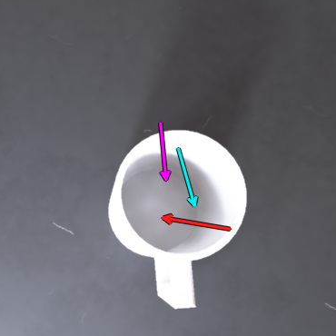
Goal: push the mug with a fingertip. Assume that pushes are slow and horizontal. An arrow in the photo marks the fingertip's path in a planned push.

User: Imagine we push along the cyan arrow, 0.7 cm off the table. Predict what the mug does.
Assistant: It slides, and turns clockwise by about 30° (seen from above).
